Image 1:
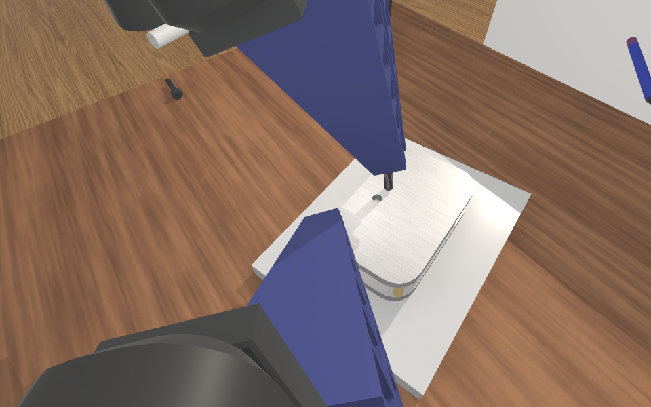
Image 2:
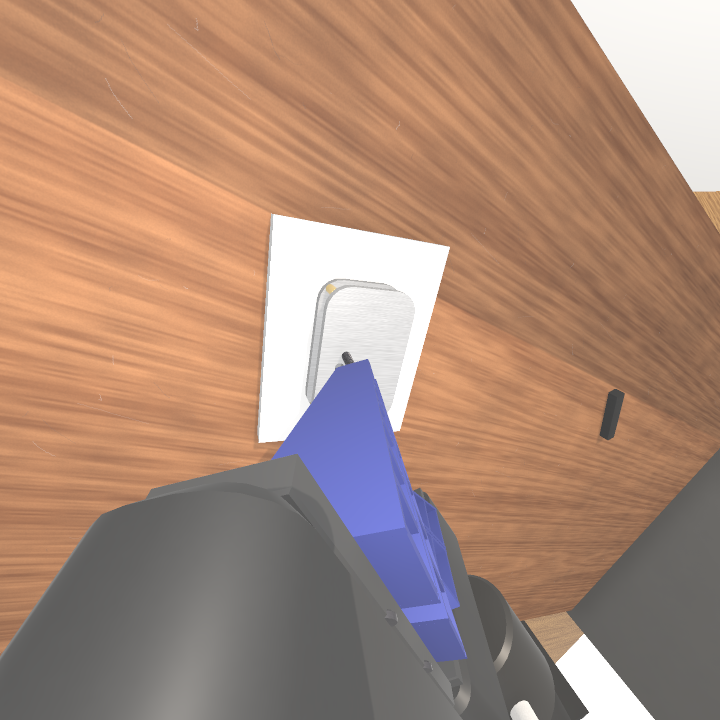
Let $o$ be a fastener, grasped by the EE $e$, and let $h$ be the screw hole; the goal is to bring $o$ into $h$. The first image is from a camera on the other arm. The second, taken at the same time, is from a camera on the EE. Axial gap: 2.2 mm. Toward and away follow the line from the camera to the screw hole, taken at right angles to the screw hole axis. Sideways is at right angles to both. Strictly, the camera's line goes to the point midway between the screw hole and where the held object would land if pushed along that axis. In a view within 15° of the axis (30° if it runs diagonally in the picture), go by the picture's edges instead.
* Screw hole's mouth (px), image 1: (377, 198)
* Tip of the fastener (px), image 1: (388, 187)
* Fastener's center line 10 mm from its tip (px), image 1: (388, 175)
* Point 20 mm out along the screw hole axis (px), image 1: (380, 173)
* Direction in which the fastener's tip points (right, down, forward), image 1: [0.15, 0.58, 0.80]
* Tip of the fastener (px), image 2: (345, 355)
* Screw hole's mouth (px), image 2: (339, 367)
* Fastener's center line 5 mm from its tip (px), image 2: (348, 359)
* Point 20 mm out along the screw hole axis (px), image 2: (350, 384)
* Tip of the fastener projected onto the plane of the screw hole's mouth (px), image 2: (344, 353)
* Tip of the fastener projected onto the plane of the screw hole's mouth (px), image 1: (388, 189)
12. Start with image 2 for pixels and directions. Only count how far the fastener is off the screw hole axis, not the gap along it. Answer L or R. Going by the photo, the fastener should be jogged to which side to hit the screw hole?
L
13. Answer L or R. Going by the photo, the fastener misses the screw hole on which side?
R
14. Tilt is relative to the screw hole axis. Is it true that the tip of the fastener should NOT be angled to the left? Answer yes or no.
no
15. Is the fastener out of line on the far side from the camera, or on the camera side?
On the camera side, 5.4 mm.
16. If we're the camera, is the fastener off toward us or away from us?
toward us
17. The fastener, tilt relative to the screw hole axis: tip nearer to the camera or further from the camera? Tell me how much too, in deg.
Nearer, 1°
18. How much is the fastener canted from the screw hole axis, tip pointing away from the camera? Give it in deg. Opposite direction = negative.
-1
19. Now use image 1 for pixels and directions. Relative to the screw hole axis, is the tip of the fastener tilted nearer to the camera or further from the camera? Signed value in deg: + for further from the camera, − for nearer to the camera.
3
